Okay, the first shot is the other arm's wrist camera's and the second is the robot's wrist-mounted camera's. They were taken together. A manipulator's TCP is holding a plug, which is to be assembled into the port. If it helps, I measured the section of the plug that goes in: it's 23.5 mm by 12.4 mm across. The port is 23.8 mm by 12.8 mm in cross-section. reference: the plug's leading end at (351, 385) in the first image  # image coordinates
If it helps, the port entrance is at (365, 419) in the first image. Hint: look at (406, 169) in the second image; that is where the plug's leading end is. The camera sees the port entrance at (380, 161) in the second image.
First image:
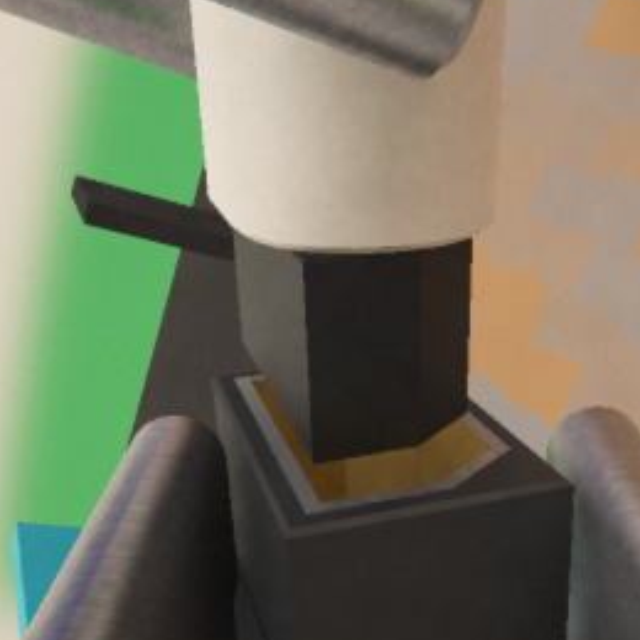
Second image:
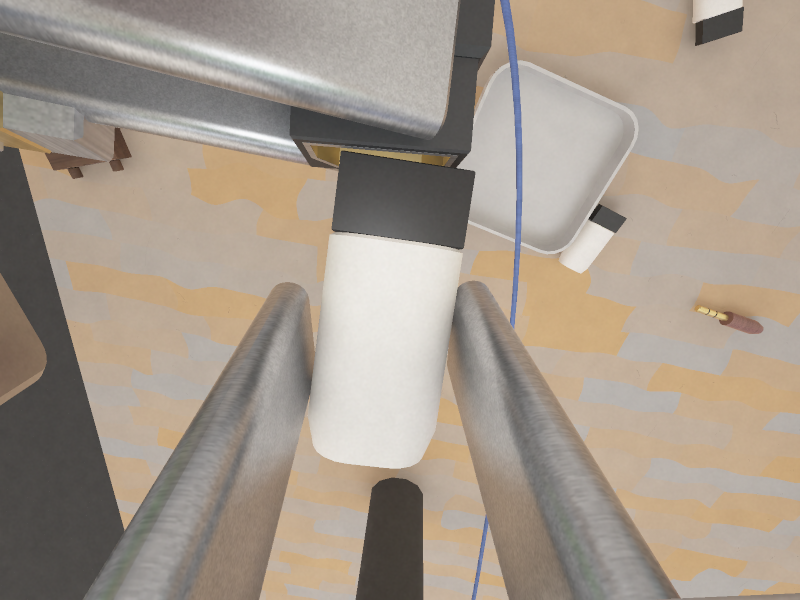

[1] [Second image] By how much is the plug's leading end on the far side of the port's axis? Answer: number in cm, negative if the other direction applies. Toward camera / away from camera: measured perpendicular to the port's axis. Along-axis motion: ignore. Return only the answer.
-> 0.06
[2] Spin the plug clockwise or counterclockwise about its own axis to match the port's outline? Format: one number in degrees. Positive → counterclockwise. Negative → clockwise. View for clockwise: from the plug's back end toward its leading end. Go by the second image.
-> -1
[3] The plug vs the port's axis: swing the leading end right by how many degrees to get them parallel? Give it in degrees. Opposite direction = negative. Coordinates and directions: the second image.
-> -4
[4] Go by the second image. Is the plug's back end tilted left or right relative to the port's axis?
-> left
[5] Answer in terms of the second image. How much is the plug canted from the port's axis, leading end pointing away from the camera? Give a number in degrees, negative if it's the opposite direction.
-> 0
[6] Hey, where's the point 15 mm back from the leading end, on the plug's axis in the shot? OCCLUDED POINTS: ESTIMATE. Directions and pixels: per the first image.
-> (345, 190)
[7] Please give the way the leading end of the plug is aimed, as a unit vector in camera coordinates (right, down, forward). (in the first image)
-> [0.00, 0.90, 0.44]
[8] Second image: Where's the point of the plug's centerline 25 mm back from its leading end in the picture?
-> (388, 299)
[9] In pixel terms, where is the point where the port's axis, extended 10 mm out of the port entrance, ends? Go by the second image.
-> (377, 215)
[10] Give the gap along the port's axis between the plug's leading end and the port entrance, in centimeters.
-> 0.10
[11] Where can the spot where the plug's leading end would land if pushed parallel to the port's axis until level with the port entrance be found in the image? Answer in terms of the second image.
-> (407, 163)
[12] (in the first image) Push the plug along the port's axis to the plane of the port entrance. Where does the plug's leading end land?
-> (351, 397)
